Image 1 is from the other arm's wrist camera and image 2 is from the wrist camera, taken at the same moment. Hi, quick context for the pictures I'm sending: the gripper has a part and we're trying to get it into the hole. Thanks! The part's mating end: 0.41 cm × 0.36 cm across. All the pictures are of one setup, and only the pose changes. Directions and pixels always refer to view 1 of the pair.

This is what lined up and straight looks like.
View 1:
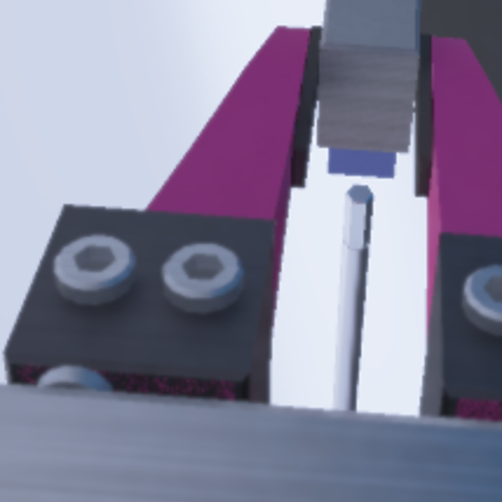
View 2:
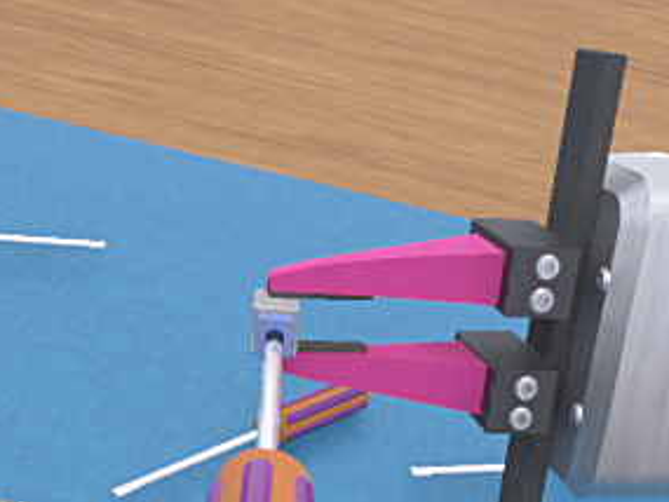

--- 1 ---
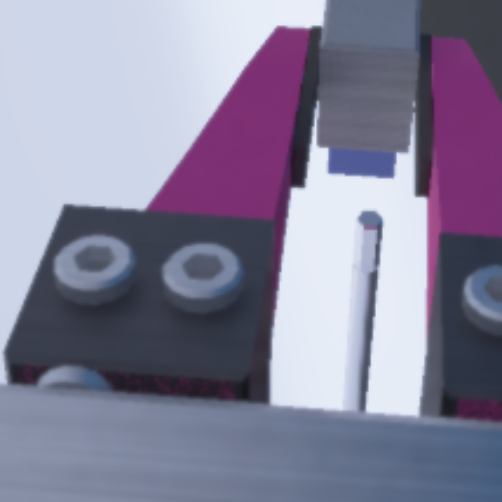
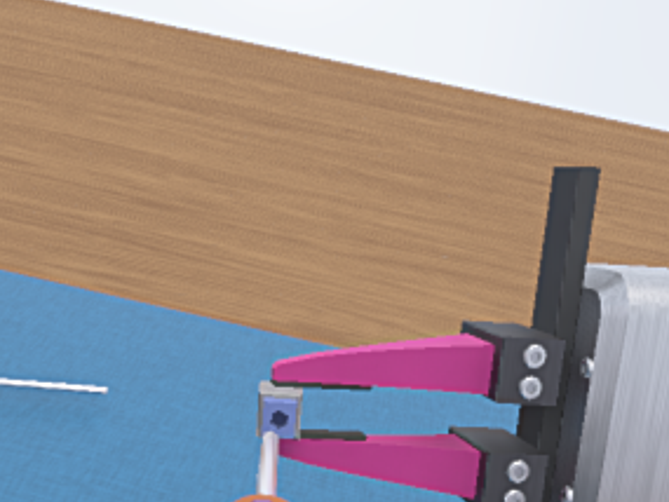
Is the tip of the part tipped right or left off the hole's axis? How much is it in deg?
0.0°
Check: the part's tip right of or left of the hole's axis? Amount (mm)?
1.7 mm right
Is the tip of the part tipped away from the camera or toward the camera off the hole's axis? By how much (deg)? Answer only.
0.3° toward
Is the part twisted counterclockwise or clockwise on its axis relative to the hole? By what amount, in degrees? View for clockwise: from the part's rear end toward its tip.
5.2° clockwise
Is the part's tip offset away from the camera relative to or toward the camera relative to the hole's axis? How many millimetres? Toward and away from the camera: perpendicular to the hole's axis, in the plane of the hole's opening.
1.9 mm away
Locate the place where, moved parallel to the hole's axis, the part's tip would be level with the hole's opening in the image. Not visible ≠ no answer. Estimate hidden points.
(375, 145)
